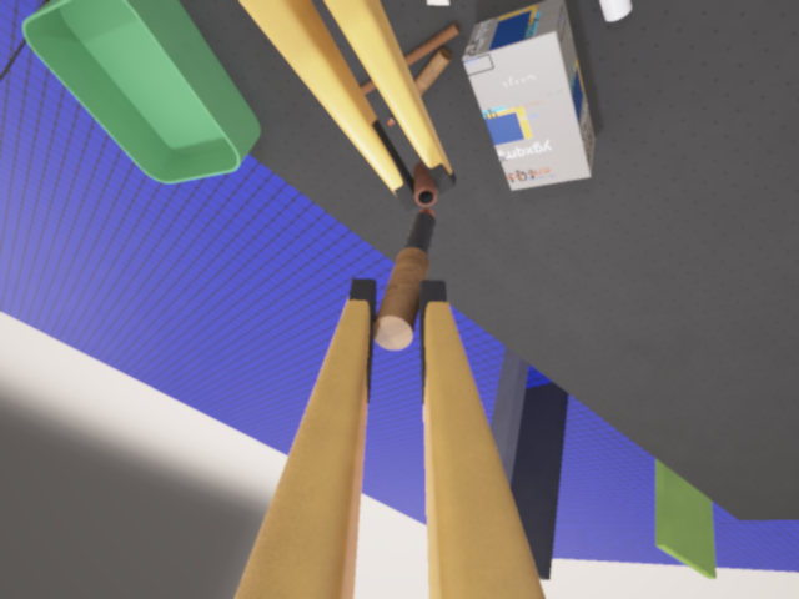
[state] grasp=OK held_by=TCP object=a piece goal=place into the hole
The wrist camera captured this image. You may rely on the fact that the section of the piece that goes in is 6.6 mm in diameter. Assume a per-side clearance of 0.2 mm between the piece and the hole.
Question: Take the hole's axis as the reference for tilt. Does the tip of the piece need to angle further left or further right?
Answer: Further left

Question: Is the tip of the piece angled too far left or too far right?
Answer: Too far right

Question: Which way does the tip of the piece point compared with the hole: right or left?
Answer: Right

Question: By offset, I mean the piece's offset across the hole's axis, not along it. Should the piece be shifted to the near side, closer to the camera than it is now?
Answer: Yes

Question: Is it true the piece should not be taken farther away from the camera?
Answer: Yes

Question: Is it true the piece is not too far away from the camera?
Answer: No

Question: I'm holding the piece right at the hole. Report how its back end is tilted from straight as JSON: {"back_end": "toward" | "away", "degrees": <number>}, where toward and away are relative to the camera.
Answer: {"back_end": "toward", "degrees": 11}

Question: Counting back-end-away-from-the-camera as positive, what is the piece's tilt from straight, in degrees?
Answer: -11 degrees
